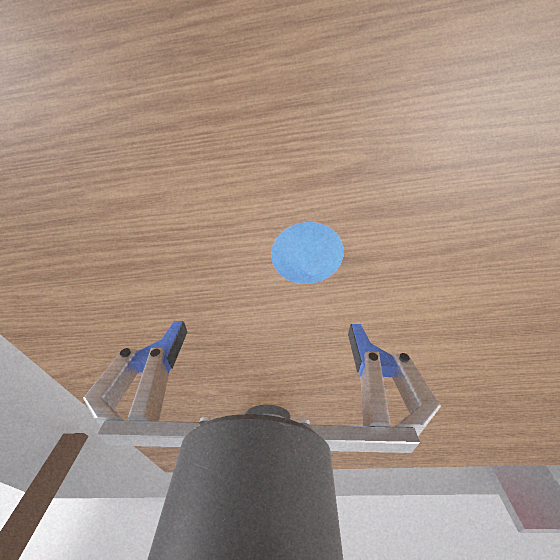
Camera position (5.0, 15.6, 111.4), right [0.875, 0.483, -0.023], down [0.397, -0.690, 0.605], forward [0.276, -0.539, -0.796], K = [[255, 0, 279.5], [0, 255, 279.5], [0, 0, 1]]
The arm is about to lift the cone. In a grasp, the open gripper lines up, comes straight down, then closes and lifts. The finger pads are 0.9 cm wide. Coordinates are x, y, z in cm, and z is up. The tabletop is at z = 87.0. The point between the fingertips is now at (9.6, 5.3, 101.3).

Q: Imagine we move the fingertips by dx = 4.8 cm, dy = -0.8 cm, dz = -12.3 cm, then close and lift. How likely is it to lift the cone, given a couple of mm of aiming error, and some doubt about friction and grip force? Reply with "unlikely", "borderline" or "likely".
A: unlikely
